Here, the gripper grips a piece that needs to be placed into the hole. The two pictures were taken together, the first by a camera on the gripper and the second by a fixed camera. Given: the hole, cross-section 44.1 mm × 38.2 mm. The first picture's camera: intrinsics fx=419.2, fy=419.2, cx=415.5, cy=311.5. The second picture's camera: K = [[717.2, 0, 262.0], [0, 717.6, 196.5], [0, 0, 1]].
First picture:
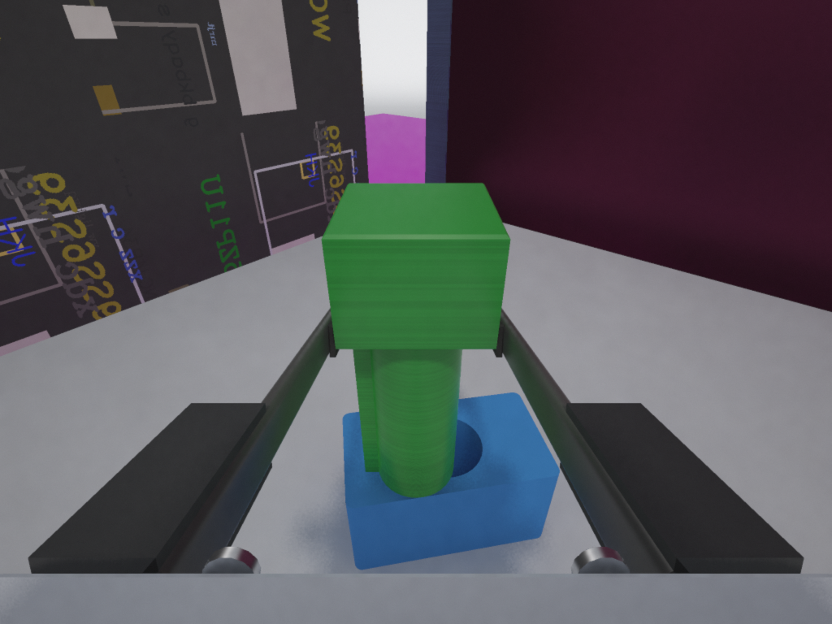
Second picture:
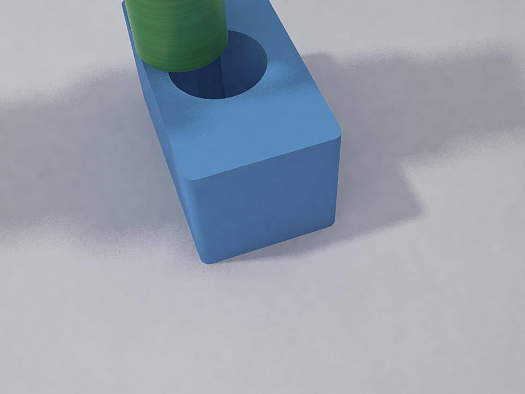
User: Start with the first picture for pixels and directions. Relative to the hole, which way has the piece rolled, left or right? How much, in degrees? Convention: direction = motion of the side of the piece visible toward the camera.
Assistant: Left, 9.8°
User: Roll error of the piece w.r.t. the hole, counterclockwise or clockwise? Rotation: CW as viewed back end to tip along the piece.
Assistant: Clockwise
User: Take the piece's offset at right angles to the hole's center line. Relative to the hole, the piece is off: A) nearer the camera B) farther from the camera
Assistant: A
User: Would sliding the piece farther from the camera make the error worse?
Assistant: No
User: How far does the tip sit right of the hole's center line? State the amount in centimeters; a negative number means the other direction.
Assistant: -1.43
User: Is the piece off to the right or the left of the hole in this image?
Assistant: The left
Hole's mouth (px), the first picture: (445, 445)
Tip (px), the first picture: (415, 463)
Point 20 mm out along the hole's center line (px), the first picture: (446, 417)
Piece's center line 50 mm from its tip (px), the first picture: (415, 387)
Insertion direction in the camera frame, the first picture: [0.00, 0.84, 0.54]
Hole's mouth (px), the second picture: (217, 63)
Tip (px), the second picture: (181, 39)
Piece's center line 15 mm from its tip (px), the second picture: (176, 8)
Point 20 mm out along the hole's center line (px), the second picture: (212, 21)
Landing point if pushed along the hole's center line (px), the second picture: (182, 41)
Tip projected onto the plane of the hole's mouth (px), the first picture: (415, 465)
